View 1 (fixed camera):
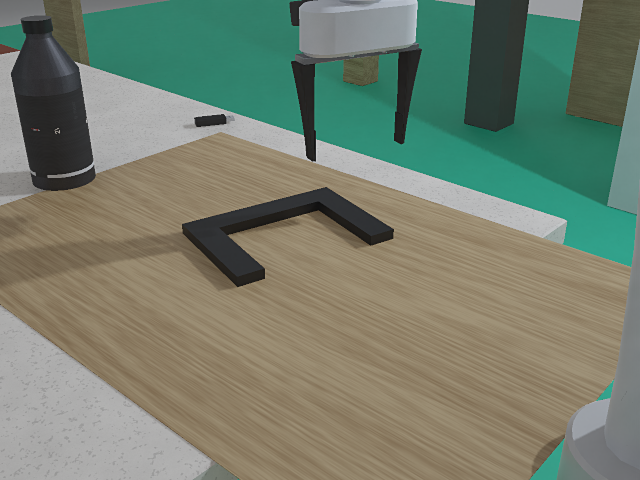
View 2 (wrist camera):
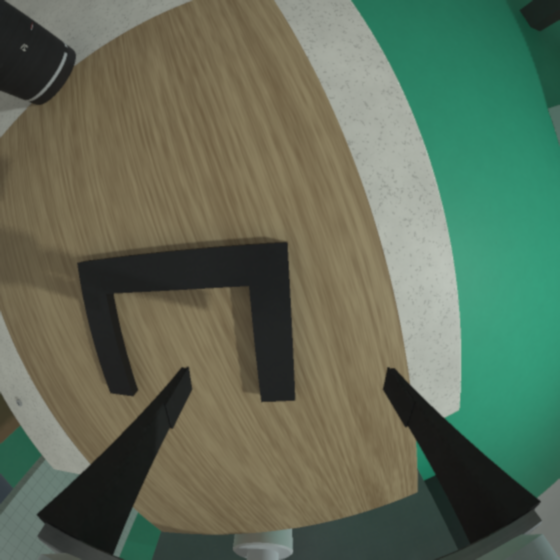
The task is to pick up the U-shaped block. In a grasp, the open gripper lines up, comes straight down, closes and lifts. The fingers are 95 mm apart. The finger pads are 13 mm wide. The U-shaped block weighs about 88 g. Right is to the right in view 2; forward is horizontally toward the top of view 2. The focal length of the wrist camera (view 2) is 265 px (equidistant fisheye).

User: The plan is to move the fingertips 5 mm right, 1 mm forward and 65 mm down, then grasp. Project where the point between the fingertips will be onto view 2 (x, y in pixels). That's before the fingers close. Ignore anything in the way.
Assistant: [293, 329]

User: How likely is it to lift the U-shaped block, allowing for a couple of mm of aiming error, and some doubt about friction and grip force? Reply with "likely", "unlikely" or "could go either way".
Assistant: likely
